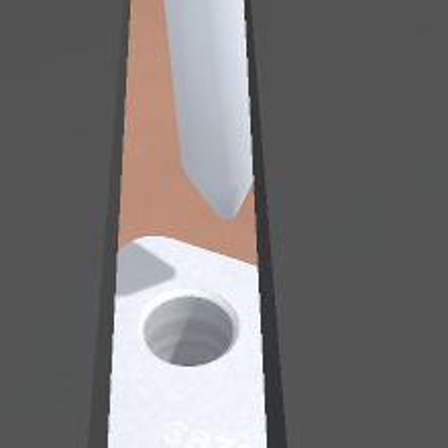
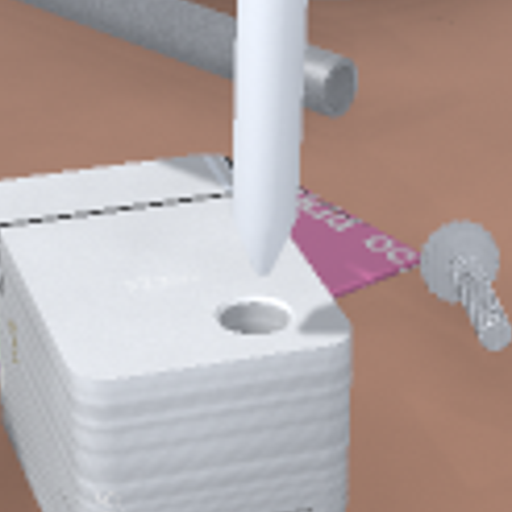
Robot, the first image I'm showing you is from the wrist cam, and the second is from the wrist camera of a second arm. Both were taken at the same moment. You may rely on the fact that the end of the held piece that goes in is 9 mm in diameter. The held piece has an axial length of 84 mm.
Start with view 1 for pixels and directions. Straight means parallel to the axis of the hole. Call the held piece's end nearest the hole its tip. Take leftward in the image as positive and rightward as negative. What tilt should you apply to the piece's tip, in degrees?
5°
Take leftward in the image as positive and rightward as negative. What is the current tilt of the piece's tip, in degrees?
-5°
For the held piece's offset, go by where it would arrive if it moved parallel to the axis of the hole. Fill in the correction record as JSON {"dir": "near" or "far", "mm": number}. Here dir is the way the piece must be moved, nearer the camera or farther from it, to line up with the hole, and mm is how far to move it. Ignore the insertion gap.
{"dir": "near", "mm": 7}
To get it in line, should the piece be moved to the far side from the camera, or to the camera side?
To the camera side, 7 mm.
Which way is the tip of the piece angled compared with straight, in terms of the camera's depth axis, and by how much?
Away from the camera, 2°
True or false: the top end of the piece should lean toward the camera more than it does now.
False
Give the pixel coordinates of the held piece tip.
x=226, y=212
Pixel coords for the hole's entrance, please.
x=188, y=325
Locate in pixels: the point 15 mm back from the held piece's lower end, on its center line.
x=217, y=111
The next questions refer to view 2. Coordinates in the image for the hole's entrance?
x=254, y=314
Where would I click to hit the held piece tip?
x=262, y=272
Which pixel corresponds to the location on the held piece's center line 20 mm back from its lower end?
x=267, y=128
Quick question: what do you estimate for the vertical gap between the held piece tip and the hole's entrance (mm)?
11
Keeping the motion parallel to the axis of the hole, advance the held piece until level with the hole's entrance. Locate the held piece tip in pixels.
x=262, y=341
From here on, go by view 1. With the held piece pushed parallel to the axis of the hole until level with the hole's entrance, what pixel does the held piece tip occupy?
x=225, y=282
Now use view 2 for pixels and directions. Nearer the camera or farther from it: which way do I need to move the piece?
Farther from it.
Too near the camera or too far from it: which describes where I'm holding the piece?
Too near the camera.
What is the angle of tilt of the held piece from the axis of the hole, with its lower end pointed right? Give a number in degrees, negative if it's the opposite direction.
-2
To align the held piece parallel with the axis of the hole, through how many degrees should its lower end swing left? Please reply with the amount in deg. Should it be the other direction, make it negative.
-2
